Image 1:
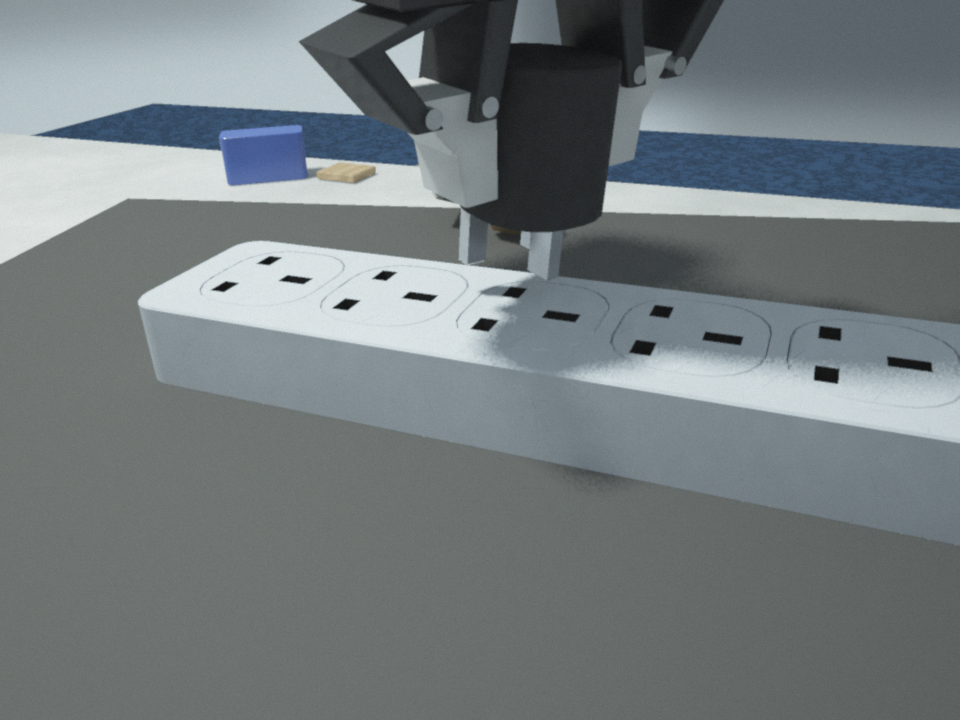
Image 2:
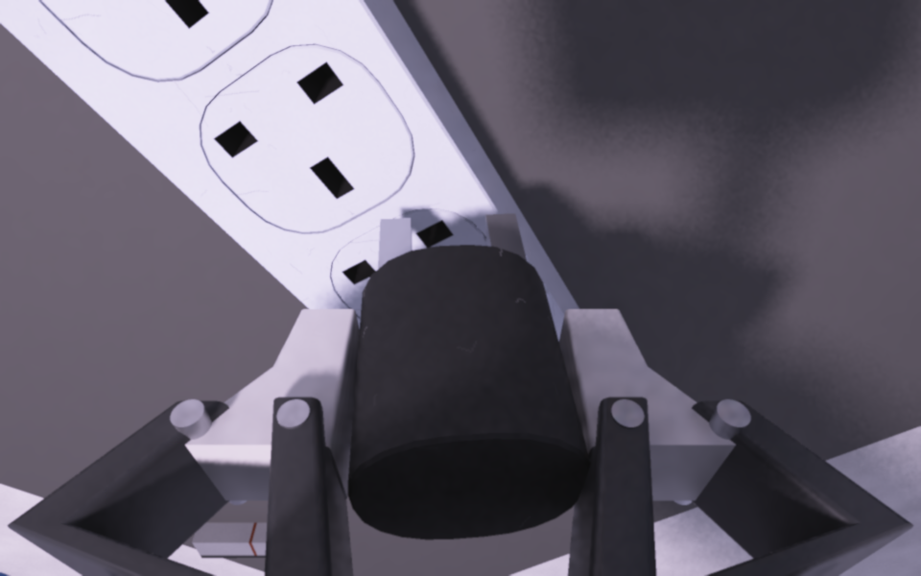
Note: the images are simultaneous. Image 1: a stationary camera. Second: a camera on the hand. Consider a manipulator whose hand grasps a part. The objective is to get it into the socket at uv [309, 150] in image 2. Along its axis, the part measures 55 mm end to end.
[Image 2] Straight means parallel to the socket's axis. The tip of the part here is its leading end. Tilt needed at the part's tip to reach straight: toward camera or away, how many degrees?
Away, 4°

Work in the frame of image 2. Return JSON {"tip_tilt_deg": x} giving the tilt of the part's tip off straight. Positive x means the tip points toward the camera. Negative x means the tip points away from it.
{"tip_tilt_deg": 4}

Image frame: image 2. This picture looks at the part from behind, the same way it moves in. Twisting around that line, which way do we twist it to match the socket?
Counterclockwise.

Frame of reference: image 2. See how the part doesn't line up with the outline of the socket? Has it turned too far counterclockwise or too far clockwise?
clockwise

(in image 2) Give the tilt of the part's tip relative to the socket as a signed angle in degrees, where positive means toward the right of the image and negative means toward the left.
-4°

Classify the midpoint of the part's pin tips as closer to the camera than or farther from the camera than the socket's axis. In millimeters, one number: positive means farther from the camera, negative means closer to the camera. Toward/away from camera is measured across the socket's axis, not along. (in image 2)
+15

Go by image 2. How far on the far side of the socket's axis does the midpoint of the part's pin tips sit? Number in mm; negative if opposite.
+15
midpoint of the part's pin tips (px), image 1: (524, 265)
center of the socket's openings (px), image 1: (395, 293)
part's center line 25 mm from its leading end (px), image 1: (532, 176)
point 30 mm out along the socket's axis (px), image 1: (386, 188)
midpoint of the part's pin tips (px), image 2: (448, 255)
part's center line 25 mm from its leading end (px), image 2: (456, 342)
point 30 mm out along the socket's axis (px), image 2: (274, 234)
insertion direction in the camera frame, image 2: [-0.03, -0.65, 0.76]
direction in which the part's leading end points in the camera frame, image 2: [-0.08, -0.71, 0.70]
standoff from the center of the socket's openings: 7 mm
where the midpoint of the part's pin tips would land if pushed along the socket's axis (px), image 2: (448, 236)
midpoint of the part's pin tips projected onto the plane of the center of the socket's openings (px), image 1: (525, 290)
